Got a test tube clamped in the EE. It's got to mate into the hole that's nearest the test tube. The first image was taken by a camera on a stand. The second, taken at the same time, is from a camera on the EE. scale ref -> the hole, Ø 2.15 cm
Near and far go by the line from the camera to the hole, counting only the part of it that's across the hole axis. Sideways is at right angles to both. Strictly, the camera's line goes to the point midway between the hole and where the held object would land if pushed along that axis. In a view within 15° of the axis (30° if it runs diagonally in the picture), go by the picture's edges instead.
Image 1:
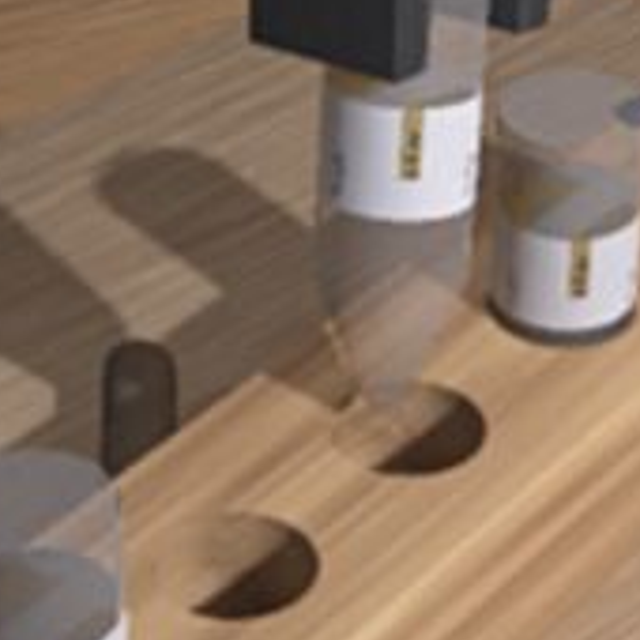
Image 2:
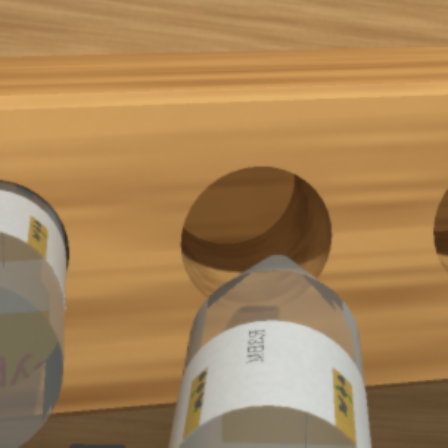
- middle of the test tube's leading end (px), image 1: (381, 399)
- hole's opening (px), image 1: (407, 427)
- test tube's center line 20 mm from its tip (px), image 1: (390, 260)
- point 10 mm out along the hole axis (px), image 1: (409, 367)
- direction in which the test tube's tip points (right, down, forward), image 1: [-0.07, 0.94, 0.34]
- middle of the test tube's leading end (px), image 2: (277, 271)
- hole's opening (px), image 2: (257, 240)
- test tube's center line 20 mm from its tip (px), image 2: (274, 354)
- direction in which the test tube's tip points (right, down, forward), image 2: [0.01, -0.26, 0.96]
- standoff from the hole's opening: 5 mm
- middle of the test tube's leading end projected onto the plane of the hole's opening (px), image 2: (271, 259)
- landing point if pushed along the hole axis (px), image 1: (381, 426)
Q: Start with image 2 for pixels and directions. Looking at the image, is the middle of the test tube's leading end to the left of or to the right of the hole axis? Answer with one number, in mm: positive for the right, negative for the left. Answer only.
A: 1
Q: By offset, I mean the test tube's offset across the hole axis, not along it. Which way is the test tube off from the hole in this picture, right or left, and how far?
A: Right, 1 mm
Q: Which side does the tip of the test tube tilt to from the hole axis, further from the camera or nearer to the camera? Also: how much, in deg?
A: 1° nearer
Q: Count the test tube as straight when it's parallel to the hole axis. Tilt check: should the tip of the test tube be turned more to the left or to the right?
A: left
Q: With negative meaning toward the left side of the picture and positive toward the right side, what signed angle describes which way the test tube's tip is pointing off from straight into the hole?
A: +13°
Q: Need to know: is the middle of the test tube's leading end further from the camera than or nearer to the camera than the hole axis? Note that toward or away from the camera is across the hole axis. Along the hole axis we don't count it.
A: further
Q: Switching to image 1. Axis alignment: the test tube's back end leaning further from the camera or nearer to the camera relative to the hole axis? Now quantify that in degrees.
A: 13° further
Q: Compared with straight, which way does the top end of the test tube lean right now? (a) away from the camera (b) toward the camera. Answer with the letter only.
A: a
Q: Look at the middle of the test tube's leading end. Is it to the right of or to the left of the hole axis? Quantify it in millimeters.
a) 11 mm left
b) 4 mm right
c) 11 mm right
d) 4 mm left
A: d
